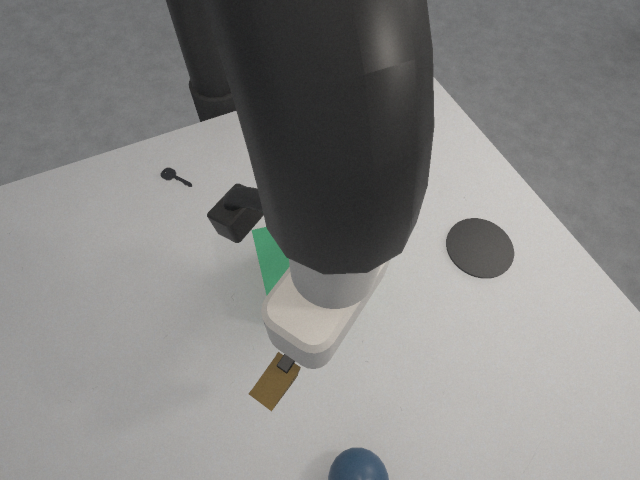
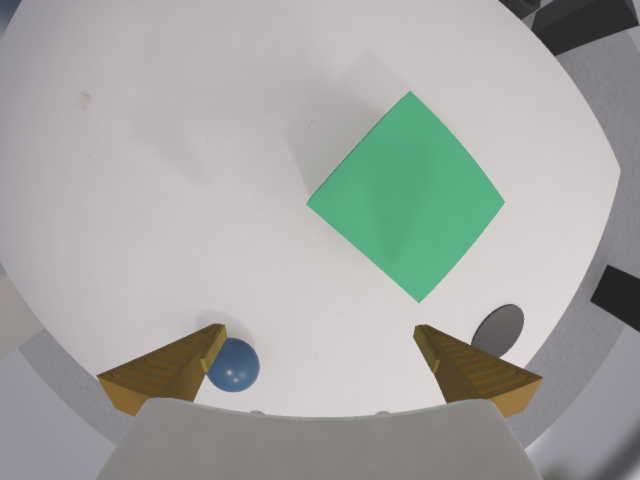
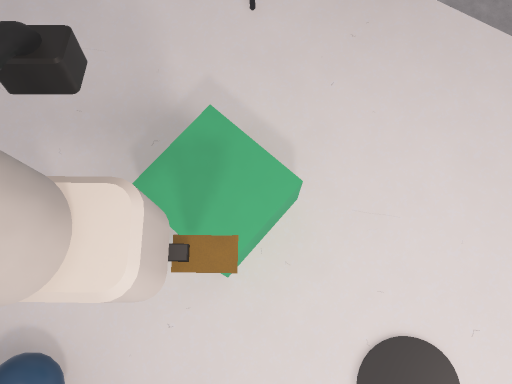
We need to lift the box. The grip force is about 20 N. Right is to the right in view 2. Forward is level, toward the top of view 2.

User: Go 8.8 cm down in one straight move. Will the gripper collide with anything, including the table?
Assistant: Yes
